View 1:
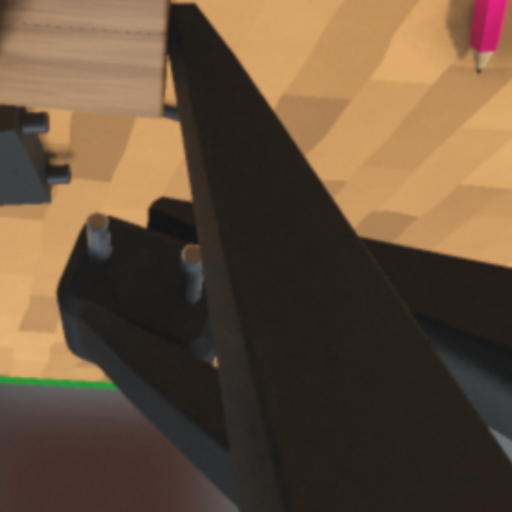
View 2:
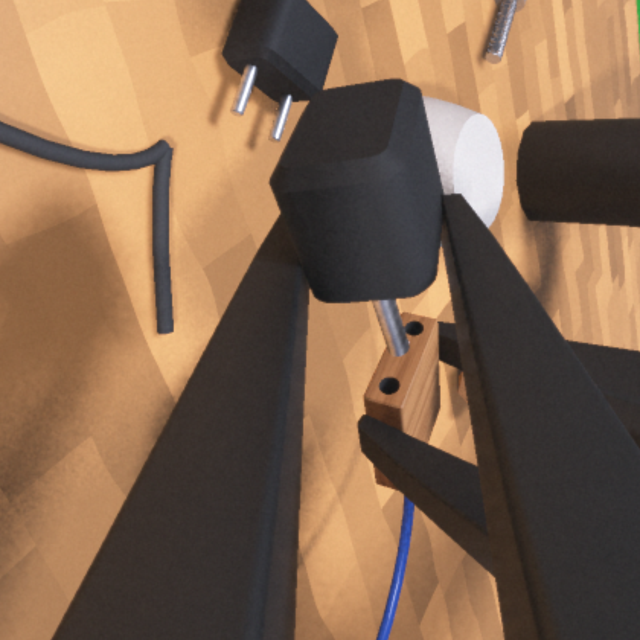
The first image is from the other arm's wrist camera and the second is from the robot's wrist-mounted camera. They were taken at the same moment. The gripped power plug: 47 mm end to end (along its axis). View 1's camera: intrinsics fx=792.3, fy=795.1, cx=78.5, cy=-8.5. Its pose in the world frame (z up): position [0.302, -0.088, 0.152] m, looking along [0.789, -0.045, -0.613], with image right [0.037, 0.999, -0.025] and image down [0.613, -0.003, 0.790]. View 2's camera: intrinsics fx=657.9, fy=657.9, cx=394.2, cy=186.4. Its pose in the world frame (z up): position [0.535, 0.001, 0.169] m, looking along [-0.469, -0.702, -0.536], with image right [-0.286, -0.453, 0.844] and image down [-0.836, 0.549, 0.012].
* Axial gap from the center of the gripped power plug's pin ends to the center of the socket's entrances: 30 mm
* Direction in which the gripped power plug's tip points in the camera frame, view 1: [-0.06, -0.68, -0.73]
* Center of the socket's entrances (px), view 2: (402, 355)
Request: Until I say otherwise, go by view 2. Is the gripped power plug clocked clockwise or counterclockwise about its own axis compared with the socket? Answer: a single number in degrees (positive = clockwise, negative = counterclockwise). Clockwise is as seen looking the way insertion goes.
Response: -13
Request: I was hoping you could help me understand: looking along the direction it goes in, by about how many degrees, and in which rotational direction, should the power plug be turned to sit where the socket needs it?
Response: 13° clockwise
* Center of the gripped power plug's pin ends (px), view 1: (144, 237)
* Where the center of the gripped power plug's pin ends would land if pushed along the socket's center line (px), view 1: (148, 126)
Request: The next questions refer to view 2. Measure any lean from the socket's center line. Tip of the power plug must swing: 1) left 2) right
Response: 1
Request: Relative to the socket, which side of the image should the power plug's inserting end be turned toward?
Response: Left
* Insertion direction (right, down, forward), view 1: [-0.03, -0.79, -0.61]
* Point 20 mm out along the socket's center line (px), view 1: (83, 167)
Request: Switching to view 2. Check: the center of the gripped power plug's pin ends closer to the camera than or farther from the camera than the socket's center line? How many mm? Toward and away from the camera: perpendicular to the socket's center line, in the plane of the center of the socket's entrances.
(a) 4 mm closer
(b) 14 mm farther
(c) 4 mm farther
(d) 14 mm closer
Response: d
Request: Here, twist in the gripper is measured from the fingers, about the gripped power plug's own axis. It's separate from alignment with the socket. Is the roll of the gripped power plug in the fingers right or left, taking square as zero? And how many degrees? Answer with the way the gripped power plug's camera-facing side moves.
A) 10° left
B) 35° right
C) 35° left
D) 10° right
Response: A
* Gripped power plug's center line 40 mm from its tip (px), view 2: (356, 154)
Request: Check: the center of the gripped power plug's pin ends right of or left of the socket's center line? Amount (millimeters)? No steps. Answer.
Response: Right, 1 mm
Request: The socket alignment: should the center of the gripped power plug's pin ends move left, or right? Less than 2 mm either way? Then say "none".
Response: none
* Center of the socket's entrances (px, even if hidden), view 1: (79, 91)
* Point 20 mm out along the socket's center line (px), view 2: (397, 300)
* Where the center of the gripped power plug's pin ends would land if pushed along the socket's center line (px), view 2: (411, 402)
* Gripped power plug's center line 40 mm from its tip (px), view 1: (144, 319)
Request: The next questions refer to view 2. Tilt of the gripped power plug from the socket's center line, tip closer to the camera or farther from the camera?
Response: Closer
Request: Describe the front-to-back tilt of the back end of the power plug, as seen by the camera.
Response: Leaning away from the camera
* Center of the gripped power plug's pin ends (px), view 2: (404, 314)
